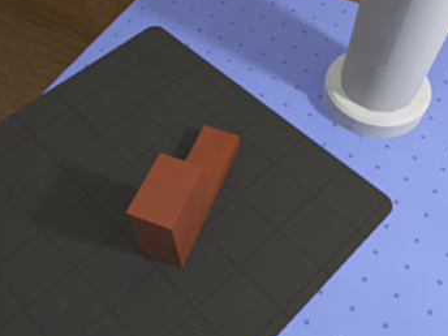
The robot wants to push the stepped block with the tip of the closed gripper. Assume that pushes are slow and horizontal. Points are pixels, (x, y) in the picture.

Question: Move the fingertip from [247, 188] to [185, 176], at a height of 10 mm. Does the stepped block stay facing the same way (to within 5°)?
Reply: No
